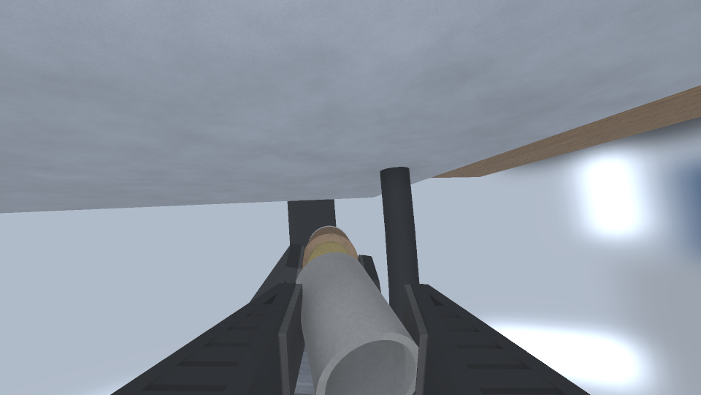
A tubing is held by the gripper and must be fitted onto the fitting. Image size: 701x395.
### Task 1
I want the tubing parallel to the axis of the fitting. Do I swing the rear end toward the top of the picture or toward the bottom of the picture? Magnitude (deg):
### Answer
16° up
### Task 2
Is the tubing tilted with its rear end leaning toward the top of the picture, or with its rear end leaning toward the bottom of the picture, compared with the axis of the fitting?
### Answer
down
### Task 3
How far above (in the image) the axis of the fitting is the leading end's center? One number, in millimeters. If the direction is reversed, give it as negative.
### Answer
0.1
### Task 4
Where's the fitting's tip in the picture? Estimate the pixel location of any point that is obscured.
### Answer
[330, 274]
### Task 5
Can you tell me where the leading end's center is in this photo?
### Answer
[331, 285]
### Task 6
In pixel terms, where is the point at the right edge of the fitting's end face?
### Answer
[350, 274]
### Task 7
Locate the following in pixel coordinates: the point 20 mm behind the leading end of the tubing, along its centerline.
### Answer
[351, 331]
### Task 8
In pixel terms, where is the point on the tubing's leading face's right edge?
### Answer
[365, 280]
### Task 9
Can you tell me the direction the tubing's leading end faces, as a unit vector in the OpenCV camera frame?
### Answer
[-0.29, -0.26, 0.92]
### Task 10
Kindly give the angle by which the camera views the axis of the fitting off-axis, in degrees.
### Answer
13
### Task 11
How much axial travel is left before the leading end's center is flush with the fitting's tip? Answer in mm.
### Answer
Hard to tell when looking along the axis: probably 4 to 15 mm. A look from the side would help.
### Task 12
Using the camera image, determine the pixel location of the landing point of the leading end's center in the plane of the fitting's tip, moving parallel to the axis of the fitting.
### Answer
[330, 274]
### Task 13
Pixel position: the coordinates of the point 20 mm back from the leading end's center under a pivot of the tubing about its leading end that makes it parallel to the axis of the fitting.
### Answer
[332, 309]
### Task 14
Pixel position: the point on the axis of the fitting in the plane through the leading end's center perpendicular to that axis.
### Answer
[331, 285]
